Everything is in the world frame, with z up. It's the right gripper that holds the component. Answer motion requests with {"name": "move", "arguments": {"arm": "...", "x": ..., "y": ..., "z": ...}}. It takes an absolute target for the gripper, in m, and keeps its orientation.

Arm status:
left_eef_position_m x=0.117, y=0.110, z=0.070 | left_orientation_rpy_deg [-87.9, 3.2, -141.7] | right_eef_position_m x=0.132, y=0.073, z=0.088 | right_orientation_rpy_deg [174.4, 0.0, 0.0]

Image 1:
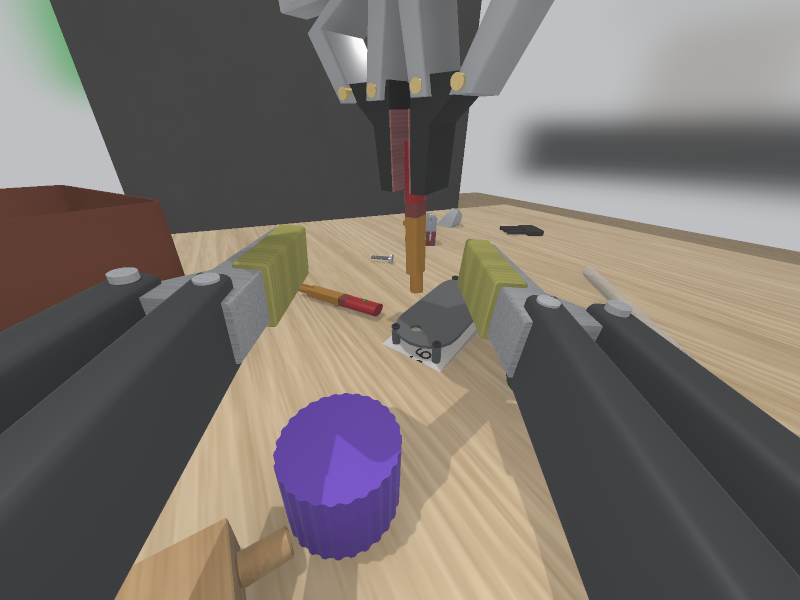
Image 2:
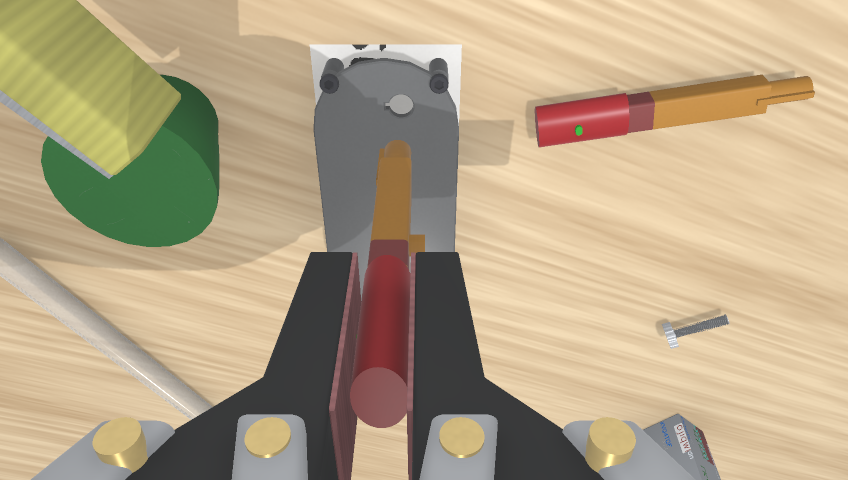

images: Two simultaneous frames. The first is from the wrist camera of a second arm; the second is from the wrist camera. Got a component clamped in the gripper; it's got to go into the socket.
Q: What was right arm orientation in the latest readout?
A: [174.4, 0.0, 0.0]
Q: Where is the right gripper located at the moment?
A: x=0.132, y=0.073, z=0.088
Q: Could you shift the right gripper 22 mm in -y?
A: {"name": "move", "arguments": {"arm": "right", "x": 0.132, "y": 0.051, "z": 0.088}}
